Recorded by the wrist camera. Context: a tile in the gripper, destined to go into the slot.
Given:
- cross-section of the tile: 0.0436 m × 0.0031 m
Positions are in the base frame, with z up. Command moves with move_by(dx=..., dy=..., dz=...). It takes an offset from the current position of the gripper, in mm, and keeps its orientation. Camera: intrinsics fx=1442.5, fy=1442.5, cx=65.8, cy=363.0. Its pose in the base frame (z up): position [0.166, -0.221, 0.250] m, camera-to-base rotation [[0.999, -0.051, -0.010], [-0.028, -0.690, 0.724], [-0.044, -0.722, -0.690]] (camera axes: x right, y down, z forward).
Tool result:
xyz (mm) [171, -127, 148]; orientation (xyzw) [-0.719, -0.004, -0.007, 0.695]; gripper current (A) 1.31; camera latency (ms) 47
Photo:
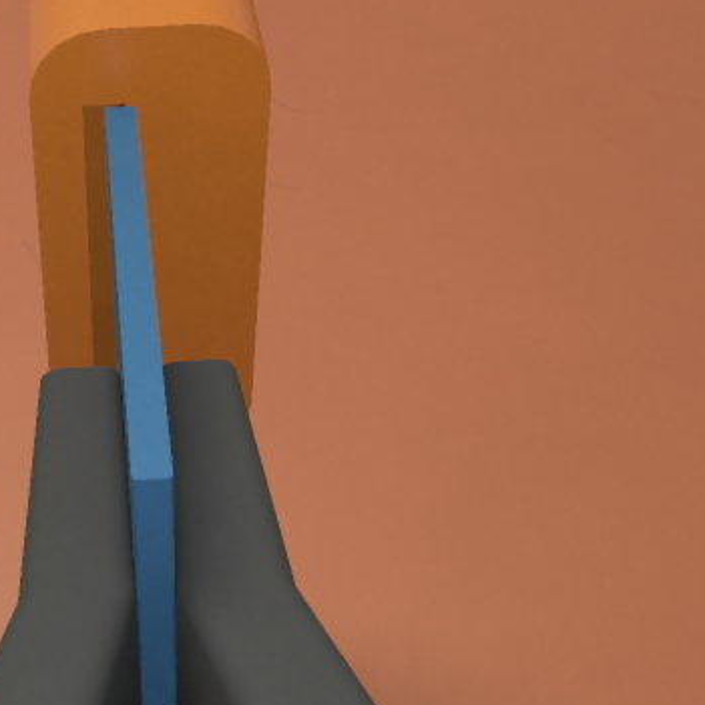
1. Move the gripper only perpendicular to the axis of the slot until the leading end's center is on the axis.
move_by(dx=-2, dy=0, dz=-2)
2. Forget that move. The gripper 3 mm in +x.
move_by(dx=3, dy=0, dz=0)
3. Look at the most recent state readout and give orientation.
[-0.719, -0.004, -0.007, 0.695]
